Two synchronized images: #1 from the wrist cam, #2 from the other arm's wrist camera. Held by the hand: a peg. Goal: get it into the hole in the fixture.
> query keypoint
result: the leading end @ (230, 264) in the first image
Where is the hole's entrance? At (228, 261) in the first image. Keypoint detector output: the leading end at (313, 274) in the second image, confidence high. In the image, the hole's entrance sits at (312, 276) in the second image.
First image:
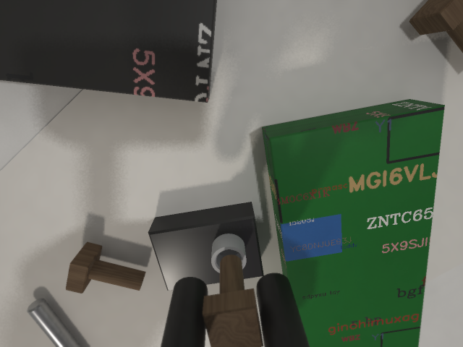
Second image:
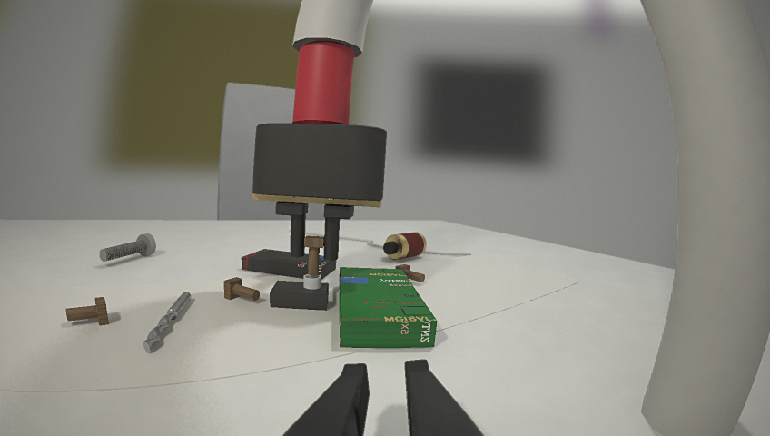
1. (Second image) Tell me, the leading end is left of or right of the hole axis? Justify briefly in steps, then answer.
Leading end at (313, 274), hole at (312, 276)
Gap along the axis ≈ 2.0 mm
Pushed straight in, it lands at (313, 276)
Its miss has a component of 0.9 px right
Scale that way ≈ 1.08 px/mm
Offset = 0.9 / 1.08 = 0.8 mm
So: Right

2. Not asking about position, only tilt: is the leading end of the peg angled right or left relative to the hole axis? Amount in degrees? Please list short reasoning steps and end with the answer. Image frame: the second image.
Leading end at (313, 274)
30 mm back along its center line: (314, 242)
If it were straight, that would be at (314, 242)
The difference has a component of 0.5 px right
At about 1.1 px/mm, that's 0.5 / 1.1 = 0.5 mm
Its rear end leans asin(0.5 / 30) = 1° that way, so its leading end points left
So: Left, 1°

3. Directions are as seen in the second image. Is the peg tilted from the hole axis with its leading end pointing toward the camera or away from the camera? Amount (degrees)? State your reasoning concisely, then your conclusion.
If it were straight, the peg would be seen about 75° from end-on
It's seen about 78° from end-on
Its rear end leans 78 - 75 = 3° away from the camera, so its leading end points toward the camera
So: Toward, 3°
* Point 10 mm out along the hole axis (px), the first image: (229, 277)
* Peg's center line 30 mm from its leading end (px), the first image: (233, 319)
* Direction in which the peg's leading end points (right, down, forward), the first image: [-0.03, -0.31, 0.95]
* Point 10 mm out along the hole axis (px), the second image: (312, 265)
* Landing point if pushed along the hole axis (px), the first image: (230, 261)
